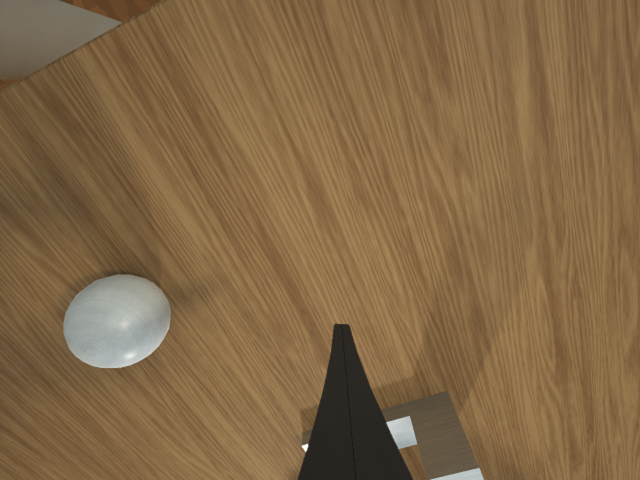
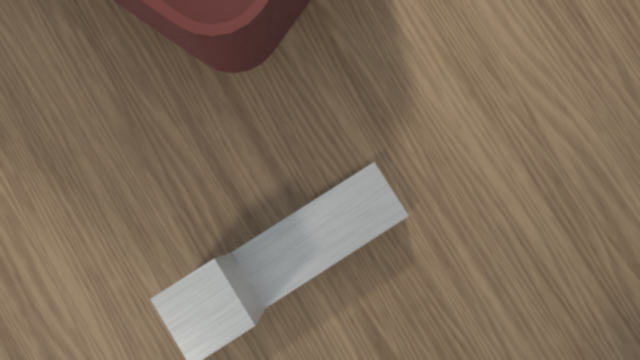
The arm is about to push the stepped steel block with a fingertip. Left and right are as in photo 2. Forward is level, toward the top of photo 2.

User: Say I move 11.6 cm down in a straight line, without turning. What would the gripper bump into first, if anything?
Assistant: The table
